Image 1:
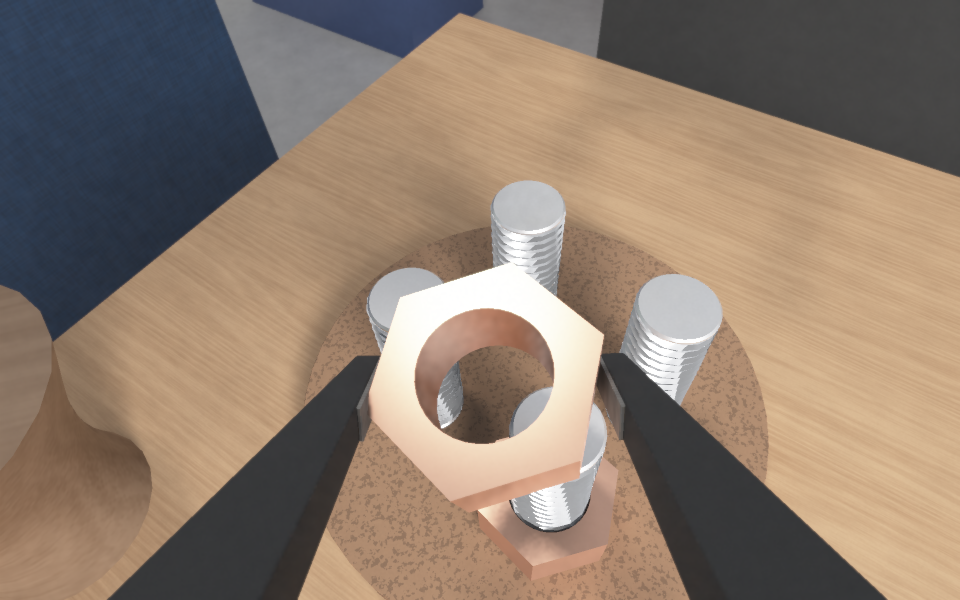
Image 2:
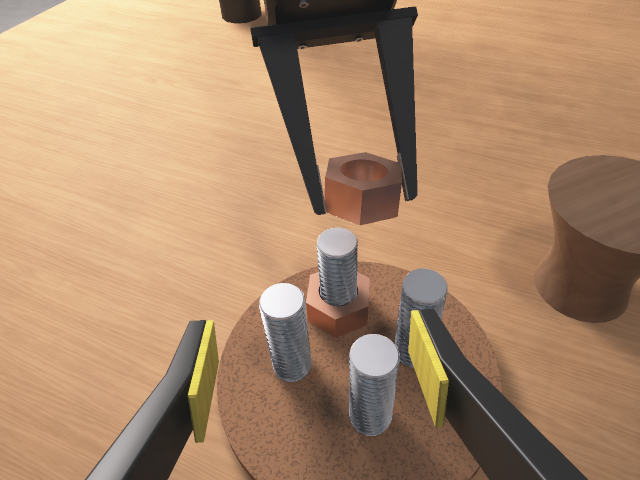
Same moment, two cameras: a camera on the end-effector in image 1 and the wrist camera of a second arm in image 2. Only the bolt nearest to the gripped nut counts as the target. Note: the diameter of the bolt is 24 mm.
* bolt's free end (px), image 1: (558, 428)
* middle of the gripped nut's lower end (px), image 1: (496, 402)
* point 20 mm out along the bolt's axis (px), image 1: (564, 389)
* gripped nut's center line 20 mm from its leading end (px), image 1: (483, 373)
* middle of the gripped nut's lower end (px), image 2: (361, 203)
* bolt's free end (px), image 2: (337, 241)
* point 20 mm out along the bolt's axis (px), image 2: (336, 215)
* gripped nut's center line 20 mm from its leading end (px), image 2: (364, 170)
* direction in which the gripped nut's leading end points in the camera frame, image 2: [-0.03, 0.83, 0.56]
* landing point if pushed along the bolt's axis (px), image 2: (360, 232)
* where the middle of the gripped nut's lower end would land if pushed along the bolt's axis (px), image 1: (498, 444)
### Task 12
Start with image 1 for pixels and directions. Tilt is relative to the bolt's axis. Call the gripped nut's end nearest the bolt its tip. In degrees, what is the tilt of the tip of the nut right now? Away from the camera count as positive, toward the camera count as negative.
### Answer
+12°
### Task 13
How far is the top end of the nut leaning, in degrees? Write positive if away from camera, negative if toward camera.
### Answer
-12°
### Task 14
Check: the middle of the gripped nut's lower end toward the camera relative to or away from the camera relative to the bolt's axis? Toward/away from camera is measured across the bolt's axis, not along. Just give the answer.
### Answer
toward
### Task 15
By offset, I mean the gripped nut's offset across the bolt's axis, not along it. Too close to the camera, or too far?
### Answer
Too close.
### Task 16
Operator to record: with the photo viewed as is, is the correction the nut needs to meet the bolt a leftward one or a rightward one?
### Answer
Rightward
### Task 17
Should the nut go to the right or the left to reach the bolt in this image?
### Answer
The right
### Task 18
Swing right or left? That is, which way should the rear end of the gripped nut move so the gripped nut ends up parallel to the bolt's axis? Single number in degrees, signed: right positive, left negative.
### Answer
4
